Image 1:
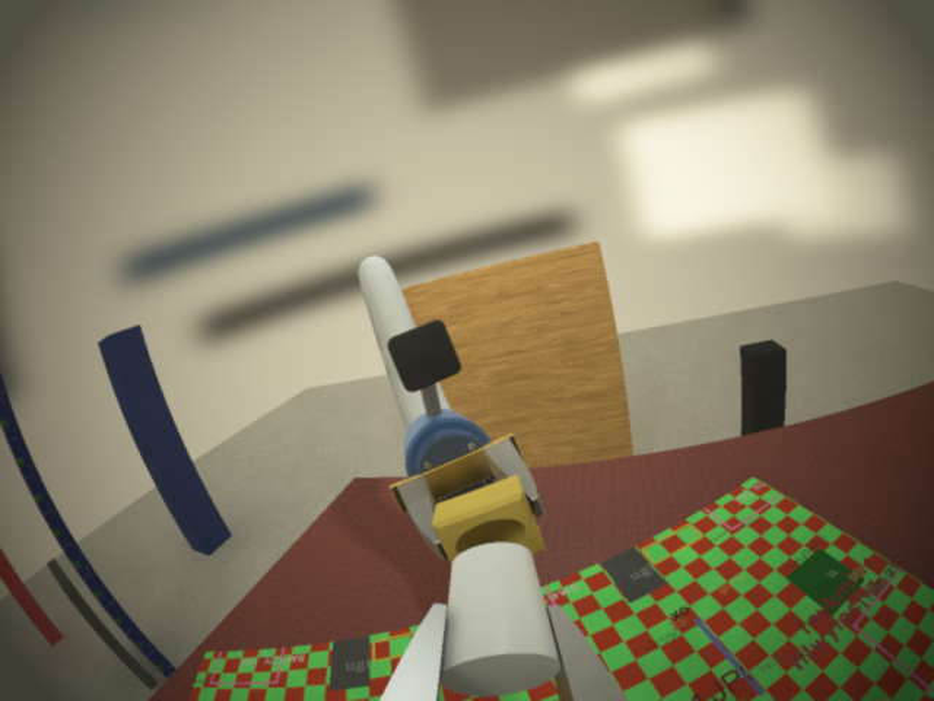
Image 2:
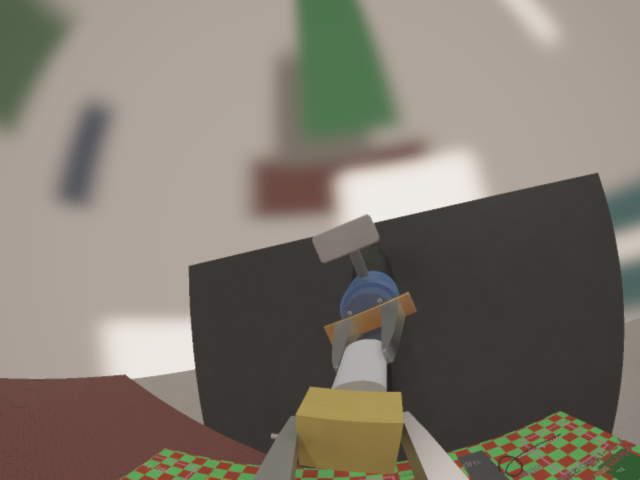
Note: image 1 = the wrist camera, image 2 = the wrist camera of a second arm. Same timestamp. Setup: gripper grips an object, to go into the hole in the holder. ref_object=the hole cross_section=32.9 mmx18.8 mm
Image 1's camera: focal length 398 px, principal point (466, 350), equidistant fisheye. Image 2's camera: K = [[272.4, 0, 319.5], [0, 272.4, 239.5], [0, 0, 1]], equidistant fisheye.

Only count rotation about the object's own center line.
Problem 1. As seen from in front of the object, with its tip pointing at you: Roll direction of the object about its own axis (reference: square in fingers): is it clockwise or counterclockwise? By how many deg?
clockwise, 12.6°

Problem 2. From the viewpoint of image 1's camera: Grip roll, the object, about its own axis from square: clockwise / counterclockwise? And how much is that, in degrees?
counterclockwise, 12.6°
